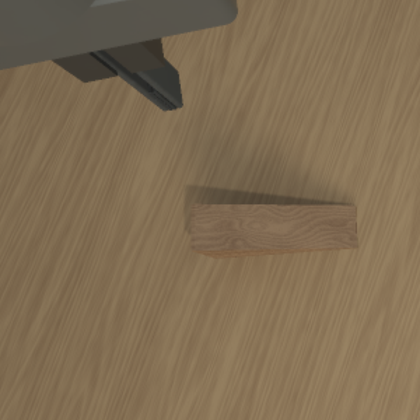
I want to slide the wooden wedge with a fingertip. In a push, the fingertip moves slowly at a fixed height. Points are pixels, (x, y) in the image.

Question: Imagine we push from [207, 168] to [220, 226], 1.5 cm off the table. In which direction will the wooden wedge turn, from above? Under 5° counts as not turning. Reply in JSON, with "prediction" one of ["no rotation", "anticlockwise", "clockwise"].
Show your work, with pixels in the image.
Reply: In the image, it goes mostly down.
The center of mass is at [259, 230].
The push's line passes left of the center of mass.
Pushing down, left of the center of mass, turns it counterclockwise.
Answer: {"prediction": "anticlockwise"}
